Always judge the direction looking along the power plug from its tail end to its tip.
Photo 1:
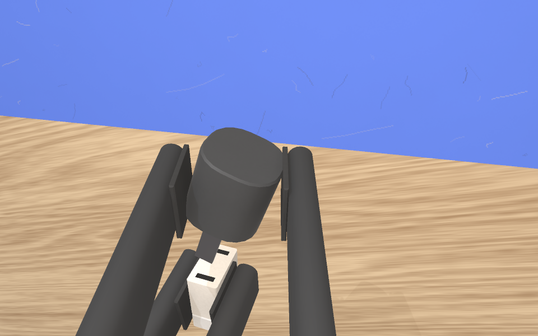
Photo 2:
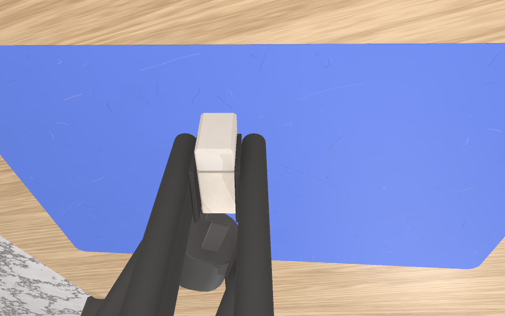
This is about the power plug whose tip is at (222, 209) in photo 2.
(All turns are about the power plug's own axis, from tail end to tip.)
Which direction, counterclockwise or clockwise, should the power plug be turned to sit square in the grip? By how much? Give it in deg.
16.5° counterclockwise
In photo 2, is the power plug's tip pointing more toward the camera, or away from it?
toward
